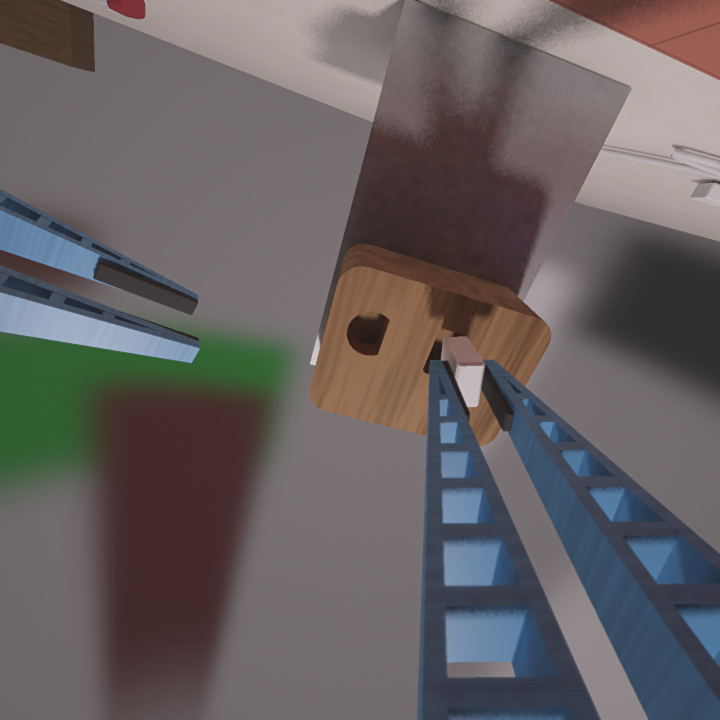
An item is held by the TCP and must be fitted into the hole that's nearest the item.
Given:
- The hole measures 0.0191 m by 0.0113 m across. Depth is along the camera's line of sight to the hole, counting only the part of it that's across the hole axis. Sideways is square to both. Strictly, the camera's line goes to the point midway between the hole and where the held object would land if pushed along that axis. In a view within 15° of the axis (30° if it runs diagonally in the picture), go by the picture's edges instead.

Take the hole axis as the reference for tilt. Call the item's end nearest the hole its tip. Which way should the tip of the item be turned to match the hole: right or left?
Right

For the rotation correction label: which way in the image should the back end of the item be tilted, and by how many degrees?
Left, 3°

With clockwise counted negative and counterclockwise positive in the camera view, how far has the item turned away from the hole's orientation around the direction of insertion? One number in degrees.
+17°

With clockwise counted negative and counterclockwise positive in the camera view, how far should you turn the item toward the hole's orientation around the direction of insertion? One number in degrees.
-17°

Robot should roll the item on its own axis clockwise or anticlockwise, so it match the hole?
clockwise

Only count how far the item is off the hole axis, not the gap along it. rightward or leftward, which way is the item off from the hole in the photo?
rightward

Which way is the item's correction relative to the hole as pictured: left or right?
Left

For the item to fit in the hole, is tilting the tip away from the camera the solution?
Yes

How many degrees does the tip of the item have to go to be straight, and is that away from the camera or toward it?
2°, away from the camera
